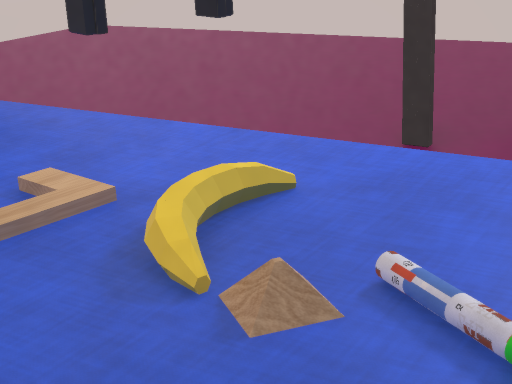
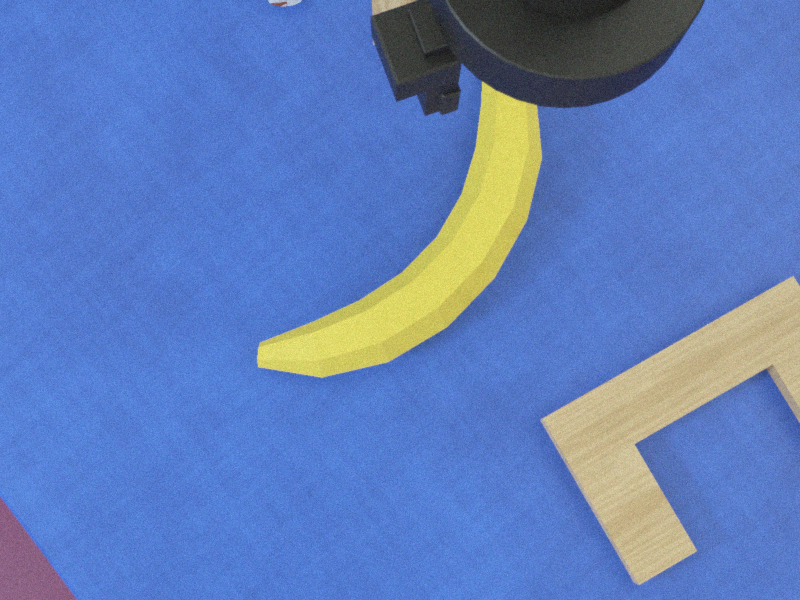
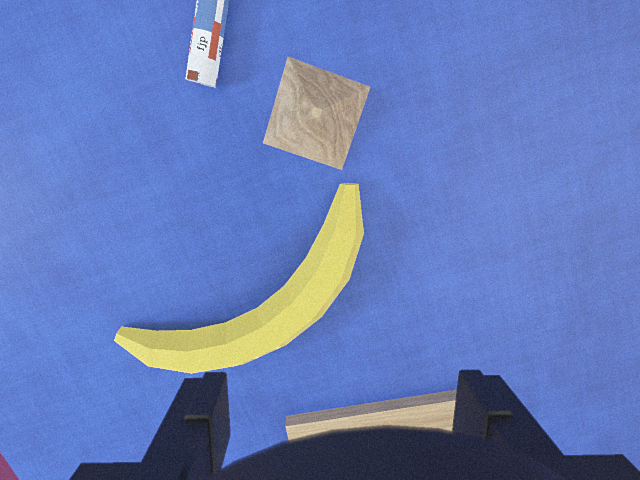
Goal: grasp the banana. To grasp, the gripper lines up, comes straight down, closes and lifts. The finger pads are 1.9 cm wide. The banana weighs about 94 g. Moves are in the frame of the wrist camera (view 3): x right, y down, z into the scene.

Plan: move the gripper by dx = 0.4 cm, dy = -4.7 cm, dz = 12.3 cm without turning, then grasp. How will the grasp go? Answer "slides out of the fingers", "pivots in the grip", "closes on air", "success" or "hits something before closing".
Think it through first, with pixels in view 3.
Open fingertips: [283, 241] and [390, 242]
Their height above the table: 0.6 cm
Way in: clear.
The fingers overlap it by 2.0 cm from their tips.
Width at the pads: 3.6 cm
Once gripped, the pads press on it about 5° from head-on.
Weight: about 94 g
Center of mass: [261, 311], 6.6 cm horizontally from the middle of where it's gripped
The pads can hold that.
Answer: success

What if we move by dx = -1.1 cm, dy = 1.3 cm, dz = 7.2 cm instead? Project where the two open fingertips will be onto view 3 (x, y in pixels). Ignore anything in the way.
[241, 366] and [378, 365]

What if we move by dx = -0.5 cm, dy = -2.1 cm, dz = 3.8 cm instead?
[240, 309] and [409, 309]

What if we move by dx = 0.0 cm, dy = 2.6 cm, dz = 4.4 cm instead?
[254, 420] and [417, 418]
